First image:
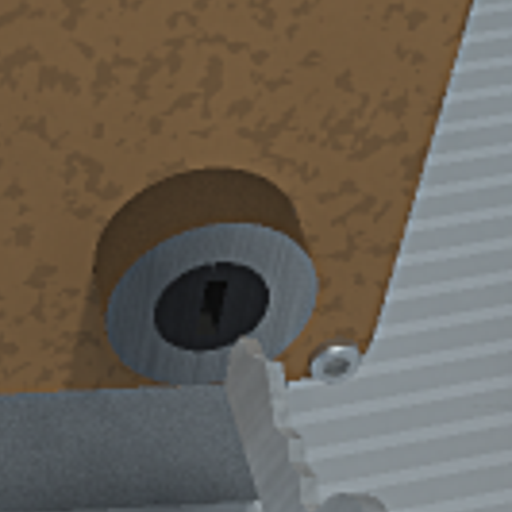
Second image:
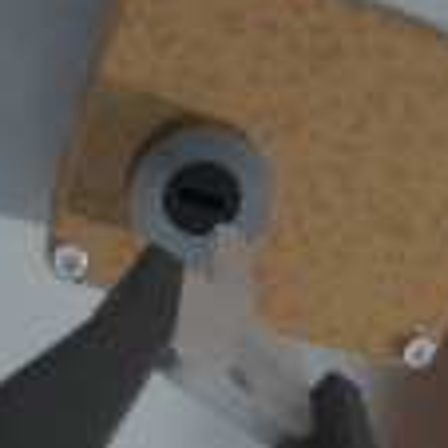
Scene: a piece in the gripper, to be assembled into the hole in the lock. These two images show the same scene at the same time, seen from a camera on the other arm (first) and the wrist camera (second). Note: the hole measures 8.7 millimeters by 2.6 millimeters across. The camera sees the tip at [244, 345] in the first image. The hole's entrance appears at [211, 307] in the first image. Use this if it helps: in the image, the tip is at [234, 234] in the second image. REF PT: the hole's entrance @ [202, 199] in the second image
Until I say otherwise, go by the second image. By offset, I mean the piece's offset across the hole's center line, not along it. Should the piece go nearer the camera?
Yes
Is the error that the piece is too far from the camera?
Yes
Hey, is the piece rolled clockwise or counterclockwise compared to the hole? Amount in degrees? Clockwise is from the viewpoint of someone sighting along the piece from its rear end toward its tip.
Clockwise, 18.7 degrees
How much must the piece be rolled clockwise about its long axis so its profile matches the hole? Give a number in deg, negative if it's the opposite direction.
-18.7
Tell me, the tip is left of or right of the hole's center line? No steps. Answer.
Right
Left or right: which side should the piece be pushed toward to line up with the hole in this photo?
left
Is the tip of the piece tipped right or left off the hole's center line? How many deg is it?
Right, 8.9 degrees
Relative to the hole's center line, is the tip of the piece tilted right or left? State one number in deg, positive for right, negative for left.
8.9
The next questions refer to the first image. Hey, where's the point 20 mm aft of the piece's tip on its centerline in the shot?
[287, 482]
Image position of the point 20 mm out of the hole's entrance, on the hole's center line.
[242, 424]
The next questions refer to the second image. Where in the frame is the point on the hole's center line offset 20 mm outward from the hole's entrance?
[216, 240]
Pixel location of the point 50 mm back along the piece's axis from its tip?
[231, 402]
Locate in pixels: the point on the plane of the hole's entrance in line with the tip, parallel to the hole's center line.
[224, 211]
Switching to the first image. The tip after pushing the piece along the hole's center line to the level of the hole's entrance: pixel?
[225, 277]
